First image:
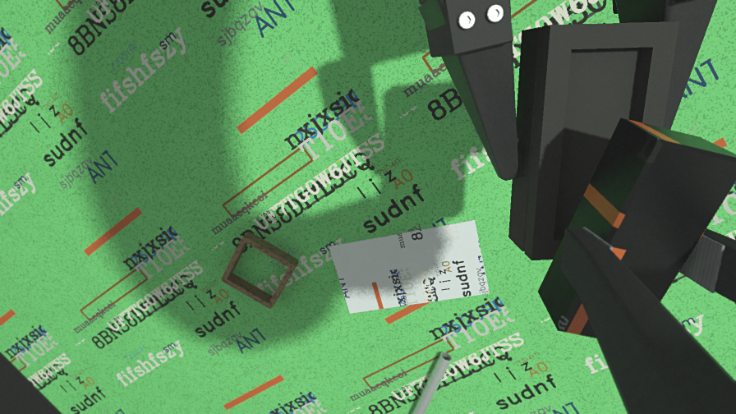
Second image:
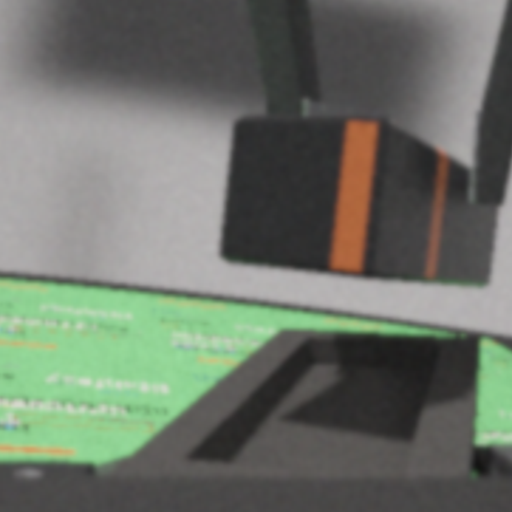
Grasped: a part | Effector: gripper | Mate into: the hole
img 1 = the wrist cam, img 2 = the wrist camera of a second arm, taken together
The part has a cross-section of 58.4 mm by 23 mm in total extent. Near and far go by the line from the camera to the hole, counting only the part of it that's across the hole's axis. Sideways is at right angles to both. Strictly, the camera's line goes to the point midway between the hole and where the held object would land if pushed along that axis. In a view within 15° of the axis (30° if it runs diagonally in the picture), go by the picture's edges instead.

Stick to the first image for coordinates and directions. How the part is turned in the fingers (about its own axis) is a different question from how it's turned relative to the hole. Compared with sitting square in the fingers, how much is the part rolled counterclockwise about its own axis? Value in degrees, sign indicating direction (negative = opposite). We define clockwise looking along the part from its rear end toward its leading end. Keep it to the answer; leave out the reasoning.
-13

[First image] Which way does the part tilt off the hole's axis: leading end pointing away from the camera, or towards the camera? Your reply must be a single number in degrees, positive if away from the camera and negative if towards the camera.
+1

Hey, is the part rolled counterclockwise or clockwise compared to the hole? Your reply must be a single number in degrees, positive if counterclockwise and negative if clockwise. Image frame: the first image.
-14

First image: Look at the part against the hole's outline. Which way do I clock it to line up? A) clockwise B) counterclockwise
B

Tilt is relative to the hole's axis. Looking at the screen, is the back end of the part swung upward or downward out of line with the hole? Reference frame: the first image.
downward

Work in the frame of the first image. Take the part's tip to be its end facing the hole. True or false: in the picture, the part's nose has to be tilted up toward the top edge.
False
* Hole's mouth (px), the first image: x=600, y=149
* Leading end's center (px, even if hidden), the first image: x=610, y=219
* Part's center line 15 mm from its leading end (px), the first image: x=635, y=244
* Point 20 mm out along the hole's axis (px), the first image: x=639, y=161
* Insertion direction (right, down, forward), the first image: [-0.06, -0.29, 0.96]
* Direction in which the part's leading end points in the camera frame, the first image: [0.02, -0.43, 0.90]
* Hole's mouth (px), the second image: x=342, y=388
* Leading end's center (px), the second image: x=377, y=276
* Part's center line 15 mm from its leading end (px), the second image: x=388, y=185
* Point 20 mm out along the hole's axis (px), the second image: x=342, y=250
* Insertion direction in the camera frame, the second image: [0.00, 0.94, 0.34]
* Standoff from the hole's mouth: 13.5 mm
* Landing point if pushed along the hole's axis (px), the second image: x=376, y=356
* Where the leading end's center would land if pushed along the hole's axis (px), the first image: x=587, y=206
